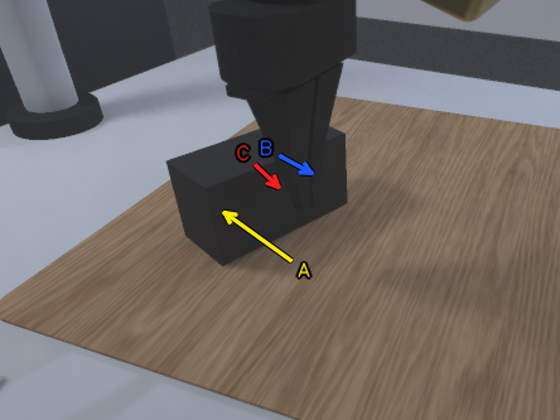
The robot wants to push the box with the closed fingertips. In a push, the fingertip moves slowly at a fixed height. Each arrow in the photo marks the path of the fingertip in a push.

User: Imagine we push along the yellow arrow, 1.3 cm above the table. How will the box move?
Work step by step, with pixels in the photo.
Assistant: The push goes from [290, 260] to [224, 212].
In the photo, it goes mostly left.
The center of mass is at [265, 184]. Projected to the push's height, it's at [268, 205].
The push's line passes below the center of mass.
Pushing left, below the center of mass, turns it clockwise.
Answer: It slides, and turns clockwise by about 40° (seen from above).
